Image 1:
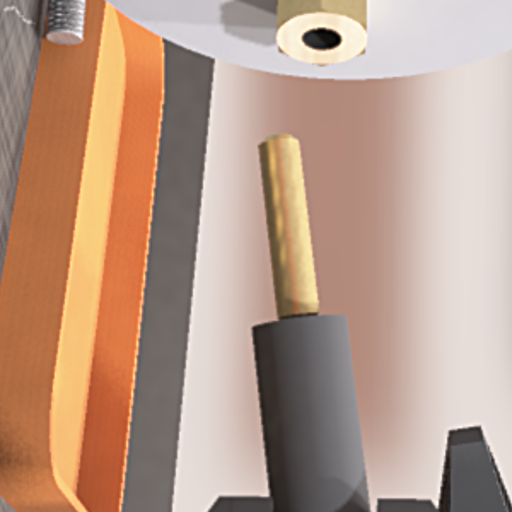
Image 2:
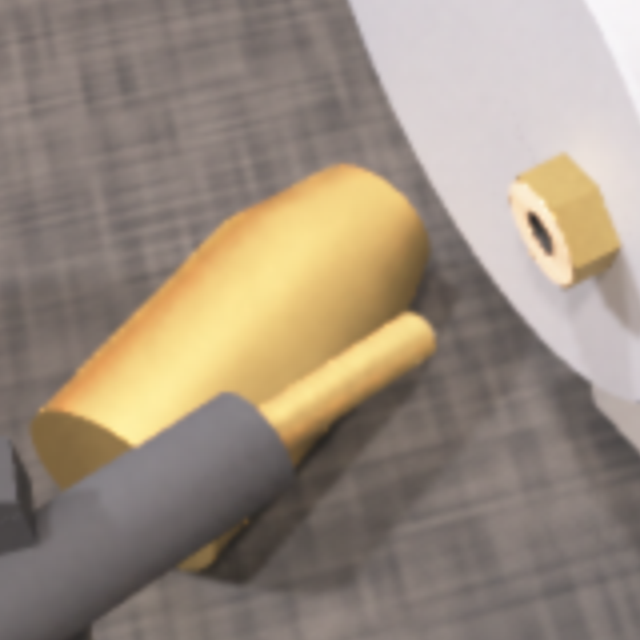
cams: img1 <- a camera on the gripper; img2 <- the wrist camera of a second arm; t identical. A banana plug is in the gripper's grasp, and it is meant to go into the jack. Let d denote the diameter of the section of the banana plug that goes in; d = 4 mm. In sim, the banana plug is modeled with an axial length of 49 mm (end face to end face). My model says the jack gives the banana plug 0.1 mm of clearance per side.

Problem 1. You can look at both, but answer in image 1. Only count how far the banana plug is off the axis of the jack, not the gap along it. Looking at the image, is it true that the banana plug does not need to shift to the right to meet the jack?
No
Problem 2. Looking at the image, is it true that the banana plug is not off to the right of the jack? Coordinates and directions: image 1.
Yes
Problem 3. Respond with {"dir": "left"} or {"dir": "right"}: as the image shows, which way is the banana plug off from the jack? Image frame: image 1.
{"dir": "left"}
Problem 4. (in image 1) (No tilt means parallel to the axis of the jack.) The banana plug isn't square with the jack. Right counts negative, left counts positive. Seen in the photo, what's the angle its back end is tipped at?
-8°
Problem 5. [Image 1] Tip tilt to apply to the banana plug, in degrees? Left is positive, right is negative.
-8°
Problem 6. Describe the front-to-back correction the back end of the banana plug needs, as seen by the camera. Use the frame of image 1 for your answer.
Leaning toward the camera
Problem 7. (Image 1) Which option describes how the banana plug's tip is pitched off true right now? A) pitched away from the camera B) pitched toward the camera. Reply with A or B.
B
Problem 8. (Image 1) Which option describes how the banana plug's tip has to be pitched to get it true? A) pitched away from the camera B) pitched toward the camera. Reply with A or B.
A
